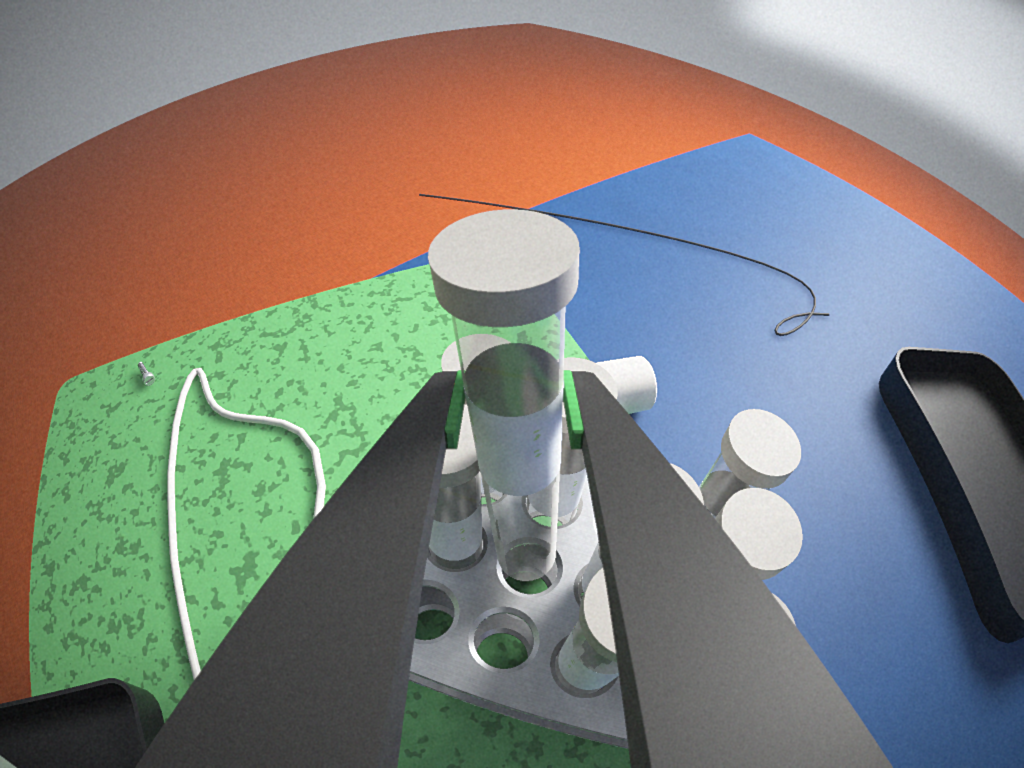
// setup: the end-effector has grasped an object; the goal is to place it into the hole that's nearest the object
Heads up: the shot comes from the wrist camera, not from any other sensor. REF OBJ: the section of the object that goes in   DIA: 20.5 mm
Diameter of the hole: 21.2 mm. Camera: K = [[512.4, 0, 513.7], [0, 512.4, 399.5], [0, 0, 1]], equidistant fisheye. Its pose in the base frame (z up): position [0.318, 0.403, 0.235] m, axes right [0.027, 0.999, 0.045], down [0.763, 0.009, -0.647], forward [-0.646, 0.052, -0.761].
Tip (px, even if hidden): [526, 555]
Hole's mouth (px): [529, 566]
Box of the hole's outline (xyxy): [501, 541, 558, 593]
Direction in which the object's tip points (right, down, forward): [0.05, 0.64, 0.76]
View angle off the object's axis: 23°
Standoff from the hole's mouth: 10.9 mm
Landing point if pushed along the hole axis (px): [524, 566]
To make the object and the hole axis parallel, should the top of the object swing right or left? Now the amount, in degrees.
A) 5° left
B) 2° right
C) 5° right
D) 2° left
C
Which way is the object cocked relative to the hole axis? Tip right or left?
Right
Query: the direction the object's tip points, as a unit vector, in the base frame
[0.00, 0.09, -1.00]
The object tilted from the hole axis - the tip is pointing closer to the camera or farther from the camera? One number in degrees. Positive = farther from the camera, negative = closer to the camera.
1
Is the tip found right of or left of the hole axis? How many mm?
Left, 2.0 mm
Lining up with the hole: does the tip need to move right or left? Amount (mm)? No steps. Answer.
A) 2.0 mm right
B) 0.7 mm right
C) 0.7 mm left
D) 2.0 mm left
A
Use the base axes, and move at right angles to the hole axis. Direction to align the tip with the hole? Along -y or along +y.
+y
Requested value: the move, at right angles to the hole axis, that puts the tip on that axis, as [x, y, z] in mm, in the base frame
[0.2, 2.0, 0.0]
